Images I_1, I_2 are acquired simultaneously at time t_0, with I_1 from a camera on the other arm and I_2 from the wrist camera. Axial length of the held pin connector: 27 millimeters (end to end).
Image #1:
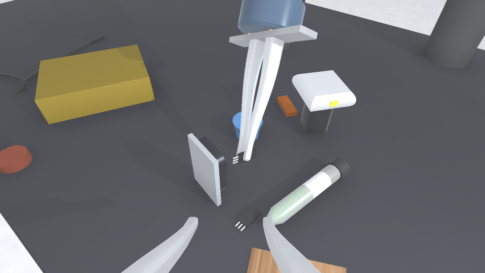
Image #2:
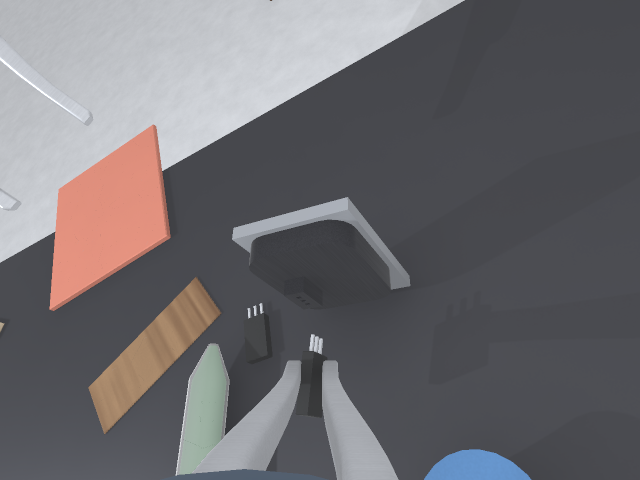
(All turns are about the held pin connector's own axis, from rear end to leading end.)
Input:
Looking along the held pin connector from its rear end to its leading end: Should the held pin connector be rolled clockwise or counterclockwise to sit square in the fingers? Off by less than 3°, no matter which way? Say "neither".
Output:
clockwise
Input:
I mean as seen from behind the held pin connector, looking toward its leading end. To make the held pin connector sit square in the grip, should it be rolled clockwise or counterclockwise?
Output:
clockwise
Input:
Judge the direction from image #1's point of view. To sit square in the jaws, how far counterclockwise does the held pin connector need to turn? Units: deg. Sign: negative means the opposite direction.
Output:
24
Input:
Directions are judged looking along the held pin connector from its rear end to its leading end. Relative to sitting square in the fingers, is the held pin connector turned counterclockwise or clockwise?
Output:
counterclockwise
